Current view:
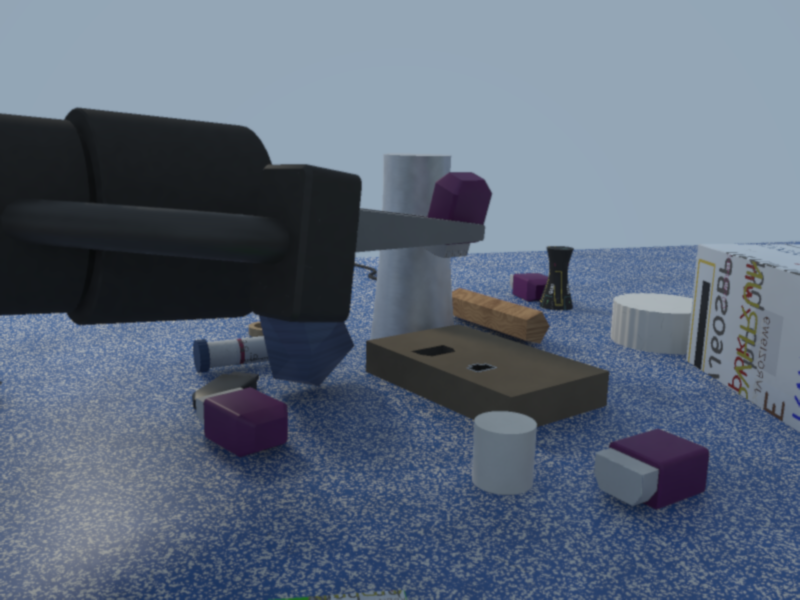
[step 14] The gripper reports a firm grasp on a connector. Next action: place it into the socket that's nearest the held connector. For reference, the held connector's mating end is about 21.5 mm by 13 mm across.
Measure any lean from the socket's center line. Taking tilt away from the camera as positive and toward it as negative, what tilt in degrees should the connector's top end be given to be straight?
+13°
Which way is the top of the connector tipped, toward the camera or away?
toward
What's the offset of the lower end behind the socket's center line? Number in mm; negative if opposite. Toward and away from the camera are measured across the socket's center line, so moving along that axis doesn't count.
3.7
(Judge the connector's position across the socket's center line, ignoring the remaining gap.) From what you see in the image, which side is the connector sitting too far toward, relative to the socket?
The right
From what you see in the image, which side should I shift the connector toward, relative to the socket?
The left
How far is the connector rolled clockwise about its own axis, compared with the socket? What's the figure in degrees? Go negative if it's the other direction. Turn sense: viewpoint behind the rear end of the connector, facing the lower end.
1
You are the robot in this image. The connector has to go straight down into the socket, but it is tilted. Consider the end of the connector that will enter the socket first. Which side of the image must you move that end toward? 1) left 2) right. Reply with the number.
2
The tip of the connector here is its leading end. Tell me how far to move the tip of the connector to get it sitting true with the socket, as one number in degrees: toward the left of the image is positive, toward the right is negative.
-11°
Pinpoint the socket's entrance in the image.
(435, 351)
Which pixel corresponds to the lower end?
(447, 251)
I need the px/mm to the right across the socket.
1.9
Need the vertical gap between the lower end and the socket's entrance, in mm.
51.1 mm
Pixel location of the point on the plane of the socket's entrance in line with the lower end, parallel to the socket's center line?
(444, 349)
